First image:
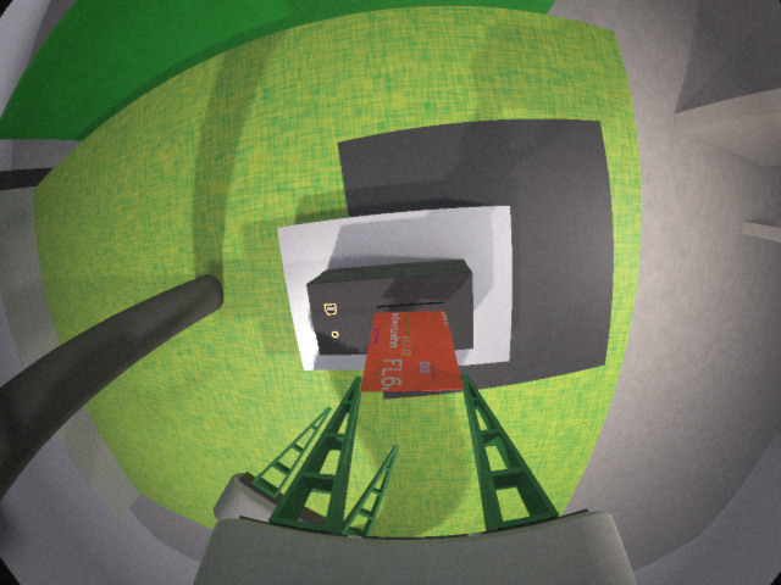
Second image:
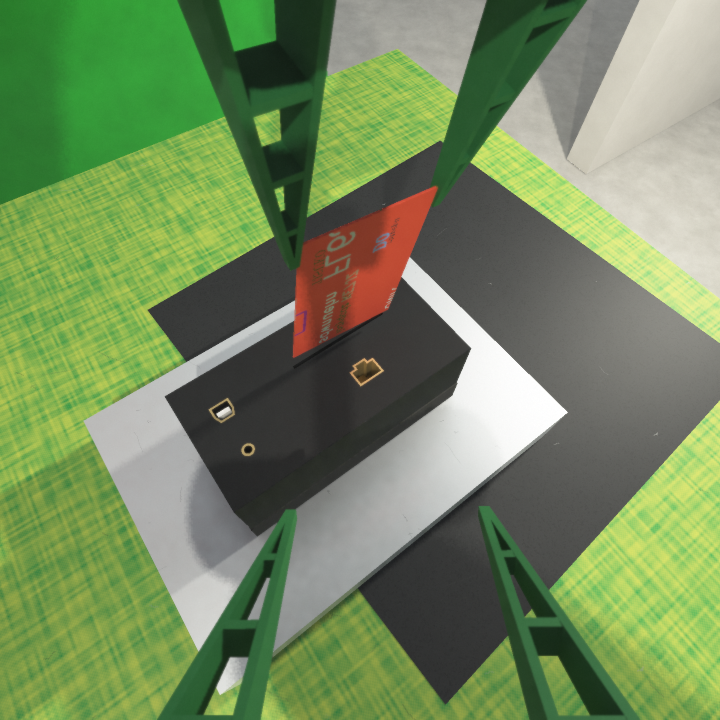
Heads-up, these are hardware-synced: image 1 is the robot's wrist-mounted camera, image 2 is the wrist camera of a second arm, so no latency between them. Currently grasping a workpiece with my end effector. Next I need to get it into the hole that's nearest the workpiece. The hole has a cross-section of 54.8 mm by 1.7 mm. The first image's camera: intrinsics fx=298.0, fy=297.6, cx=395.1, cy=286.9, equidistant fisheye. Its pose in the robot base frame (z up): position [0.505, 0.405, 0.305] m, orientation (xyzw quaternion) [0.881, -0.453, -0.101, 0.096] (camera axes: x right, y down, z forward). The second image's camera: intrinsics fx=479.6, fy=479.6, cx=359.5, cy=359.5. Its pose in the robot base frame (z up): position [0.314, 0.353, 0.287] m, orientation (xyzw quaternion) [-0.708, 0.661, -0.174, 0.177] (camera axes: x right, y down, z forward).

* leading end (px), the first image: (409, 312)
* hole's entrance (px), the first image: (410, 304)
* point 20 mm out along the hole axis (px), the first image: (408, 313)
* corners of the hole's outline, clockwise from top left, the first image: (376, 305), (443, 301), (443, 303), (377, 307)
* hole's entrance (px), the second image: (339, 339)
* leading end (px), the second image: (342, 332)
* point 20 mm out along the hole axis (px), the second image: (338, 317)
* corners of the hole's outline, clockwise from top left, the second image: (293, 365), (380, 312), (382, 314), (295, 368)
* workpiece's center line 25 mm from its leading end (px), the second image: (348, 306)
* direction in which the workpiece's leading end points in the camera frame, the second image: [-0.14, 0.39, 0.91]
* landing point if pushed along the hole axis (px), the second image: (342, 343)
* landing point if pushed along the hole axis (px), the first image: (410, 307)
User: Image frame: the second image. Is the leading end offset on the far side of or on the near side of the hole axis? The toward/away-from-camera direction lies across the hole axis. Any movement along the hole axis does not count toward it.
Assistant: near side
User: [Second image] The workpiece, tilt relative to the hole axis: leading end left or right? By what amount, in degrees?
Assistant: 7 deg left
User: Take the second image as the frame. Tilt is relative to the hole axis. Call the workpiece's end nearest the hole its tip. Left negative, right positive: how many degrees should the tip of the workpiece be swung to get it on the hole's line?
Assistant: 7°
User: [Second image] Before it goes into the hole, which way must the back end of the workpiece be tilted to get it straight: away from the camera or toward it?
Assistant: The back end must be tilted 6° away from the camera.
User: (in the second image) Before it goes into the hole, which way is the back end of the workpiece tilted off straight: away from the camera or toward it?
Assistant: The back end is tilted 6° toward the camera.
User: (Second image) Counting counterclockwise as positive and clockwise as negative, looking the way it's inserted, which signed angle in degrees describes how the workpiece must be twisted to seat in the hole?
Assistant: 3°
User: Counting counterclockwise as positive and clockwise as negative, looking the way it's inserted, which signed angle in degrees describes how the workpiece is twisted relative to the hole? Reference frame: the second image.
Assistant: -3°
